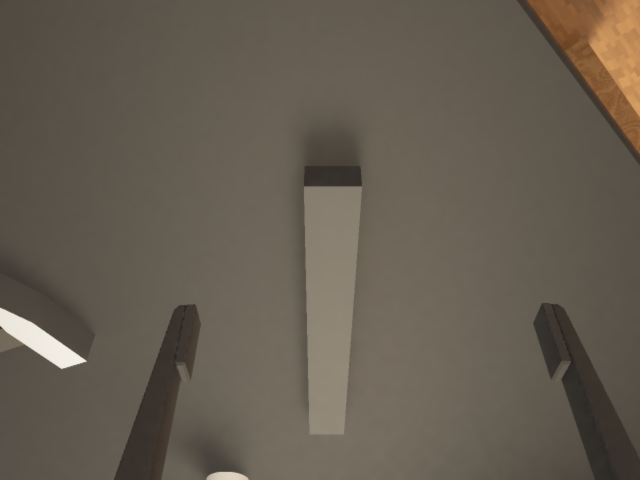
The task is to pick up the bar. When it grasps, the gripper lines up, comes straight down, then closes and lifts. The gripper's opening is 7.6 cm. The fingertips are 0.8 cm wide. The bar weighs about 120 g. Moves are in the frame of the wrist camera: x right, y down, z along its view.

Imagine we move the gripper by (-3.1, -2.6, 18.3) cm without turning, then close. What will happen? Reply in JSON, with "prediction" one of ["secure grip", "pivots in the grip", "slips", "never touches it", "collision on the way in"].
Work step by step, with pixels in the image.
Open fingertips: (212, 222) and (351, 222)
Their height above the table: 1.1 cm
Way in: a finger hits the bar at (355, 225).
Answer: {"prediction": "collision on the way in"}

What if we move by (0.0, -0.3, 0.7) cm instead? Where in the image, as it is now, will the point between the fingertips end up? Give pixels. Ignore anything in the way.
(364, 294)

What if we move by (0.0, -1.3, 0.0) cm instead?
(367, 256)
